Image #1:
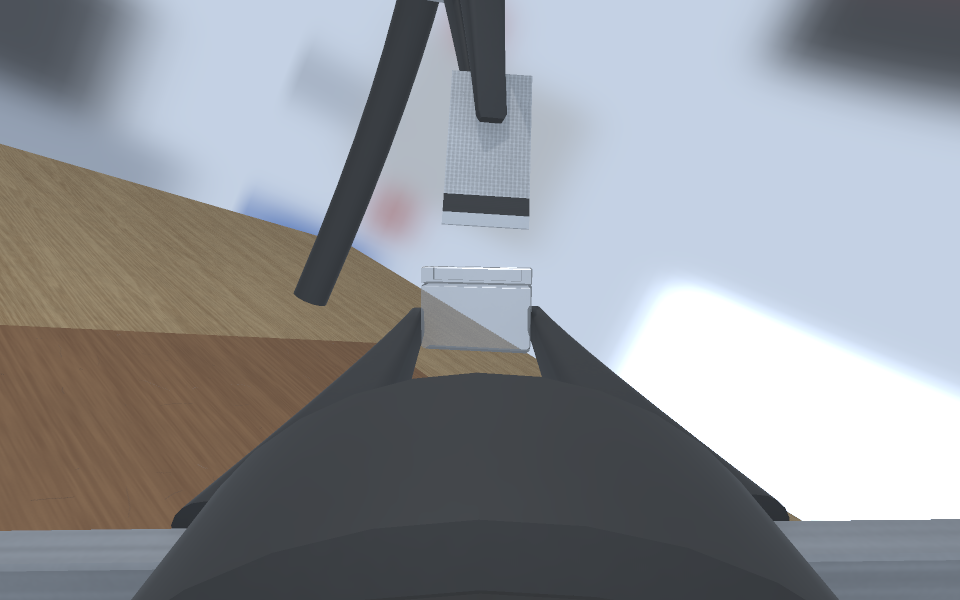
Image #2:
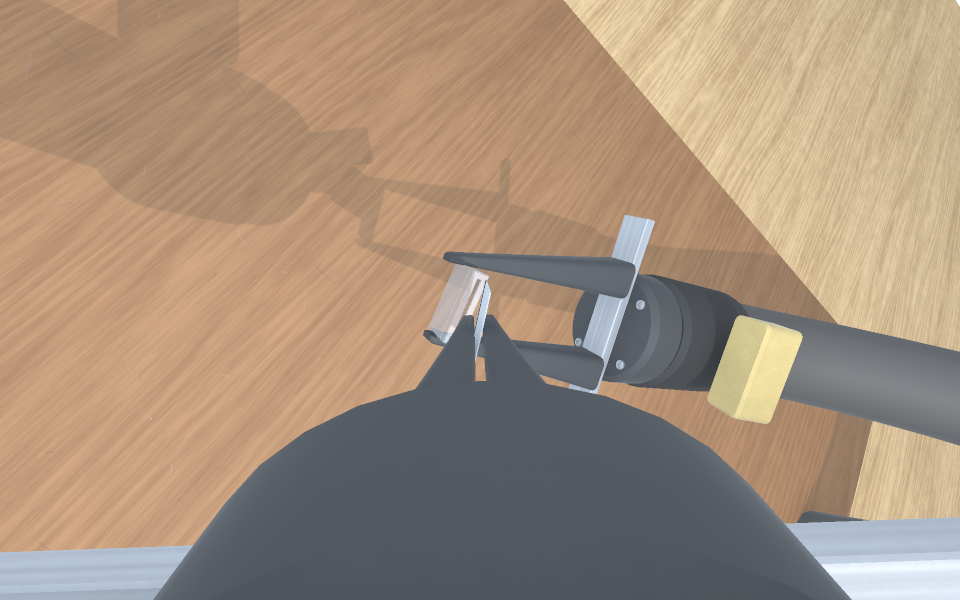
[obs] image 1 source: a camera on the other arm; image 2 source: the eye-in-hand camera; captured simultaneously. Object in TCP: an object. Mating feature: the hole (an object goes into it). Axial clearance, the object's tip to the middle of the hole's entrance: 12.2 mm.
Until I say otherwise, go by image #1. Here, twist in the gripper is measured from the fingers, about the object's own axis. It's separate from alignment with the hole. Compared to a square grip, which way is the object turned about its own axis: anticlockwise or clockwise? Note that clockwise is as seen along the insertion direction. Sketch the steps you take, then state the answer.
Across its leading end, its midline runs from [443, 224] to [527, 229]
Square in the fingers, that would run from [444, 219] to [524, 233]
So it's rolled about 15° clockwise
=> clockwise

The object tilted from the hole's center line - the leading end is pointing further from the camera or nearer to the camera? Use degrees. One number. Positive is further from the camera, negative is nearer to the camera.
-21

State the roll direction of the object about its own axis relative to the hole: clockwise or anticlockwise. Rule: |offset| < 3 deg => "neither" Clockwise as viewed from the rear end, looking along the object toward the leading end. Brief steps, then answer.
Across its leading end, its midline runs from [443, 224] to [527, 229]
Matched to the hole, that would run from [444, 227] to [527, 225]
So it's rolled about 11° anticlockwise
=> anticlockwise

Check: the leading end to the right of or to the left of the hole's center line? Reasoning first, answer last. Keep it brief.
Leading end at [485, 226], hole at [477, 267]
Gap along the axis ≈ 12.2 mm
Pushed straight in, it lands at [484, 267]
Its miss has a component of 7.7 px to the right
Scale that way ≈ 3.29 px/mm
Offset = 7.7 / 3.29 = 2.3 mm
=> right

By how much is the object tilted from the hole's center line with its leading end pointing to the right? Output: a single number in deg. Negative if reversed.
-2

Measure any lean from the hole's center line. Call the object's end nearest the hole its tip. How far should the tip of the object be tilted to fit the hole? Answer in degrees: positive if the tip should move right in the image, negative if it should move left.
+2°
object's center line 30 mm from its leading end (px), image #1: [489, 138]
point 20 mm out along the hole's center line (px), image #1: [477, 200]
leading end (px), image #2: [478, 311]
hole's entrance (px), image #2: [466, 309]
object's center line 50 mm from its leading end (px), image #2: [480, 335]
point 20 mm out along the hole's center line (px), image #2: [483, 322]
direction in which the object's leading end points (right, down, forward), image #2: [0.01, -0.12, 0.99]
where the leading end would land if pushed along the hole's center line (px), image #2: [468, 304]
